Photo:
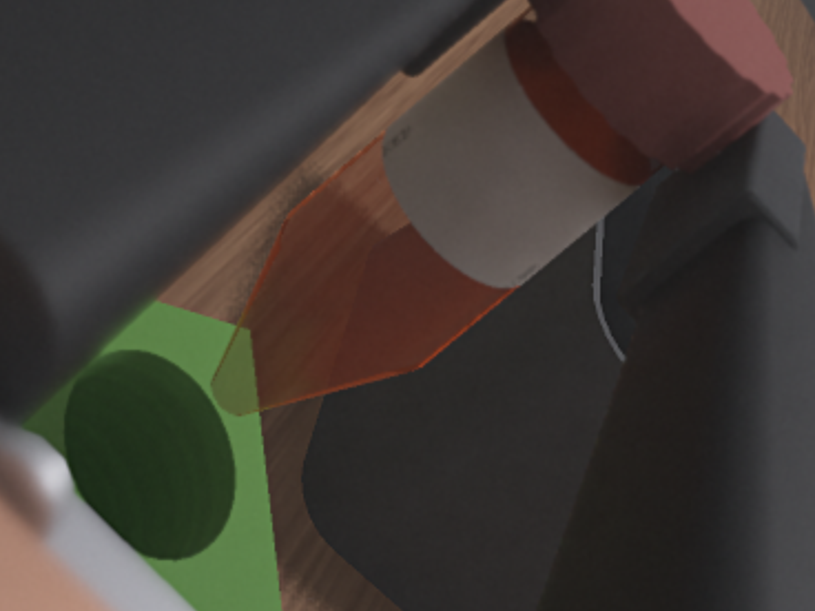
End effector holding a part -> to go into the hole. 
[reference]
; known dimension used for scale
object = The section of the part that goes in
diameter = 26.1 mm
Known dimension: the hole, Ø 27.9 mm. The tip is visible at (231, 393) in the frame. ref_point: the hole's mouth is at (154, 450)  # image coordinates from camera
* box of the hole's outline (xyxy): [64, 349, 235, 560]
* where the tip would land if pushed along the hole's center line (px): (171, 431)

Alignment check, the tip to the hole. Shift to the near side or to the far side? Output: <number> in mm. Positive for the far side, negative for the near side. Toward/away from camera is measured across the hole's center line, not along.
-4.2

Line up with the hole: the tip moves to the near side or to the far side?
near side

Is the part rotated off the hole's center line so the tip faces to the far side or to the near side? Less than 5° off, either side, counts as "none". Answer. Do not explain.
none
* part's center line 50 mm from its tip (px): (514, 155)
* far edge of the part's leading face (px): (246, 384)

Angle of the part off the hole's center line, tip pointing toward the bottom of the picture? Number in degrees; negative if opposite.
7.8

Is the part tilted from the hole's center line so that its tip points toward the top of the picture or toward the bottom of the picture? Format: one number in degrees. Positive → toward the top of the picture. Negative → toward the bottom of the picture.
-7.8
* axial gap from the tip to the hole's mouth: 9.9 mm
